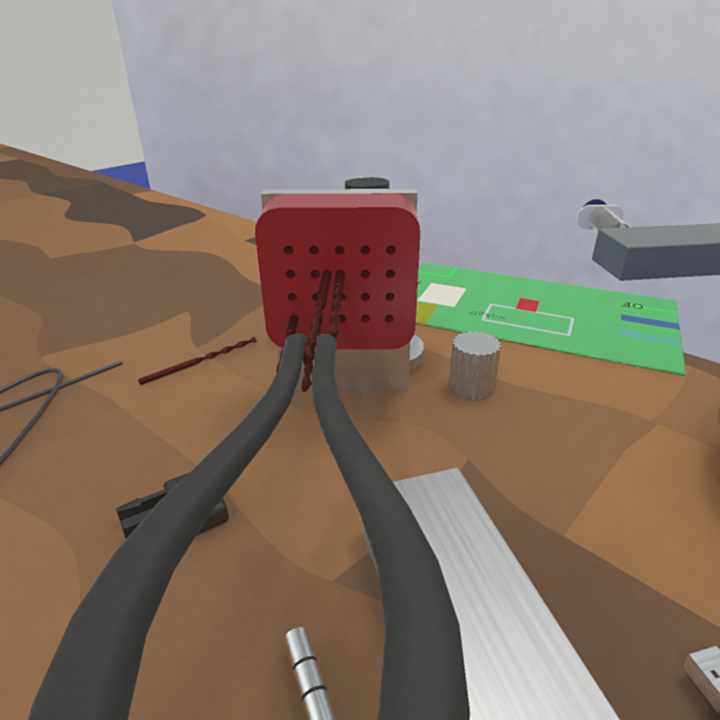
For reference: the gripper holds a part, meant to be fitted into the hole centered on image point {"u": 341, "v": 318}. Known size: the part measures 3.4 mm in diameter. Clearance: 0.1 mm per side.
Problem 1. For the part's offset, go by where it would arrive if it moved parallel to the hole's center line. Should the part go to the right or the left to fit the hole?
It should go to the right.
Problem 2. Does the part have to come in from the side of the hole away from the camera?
No
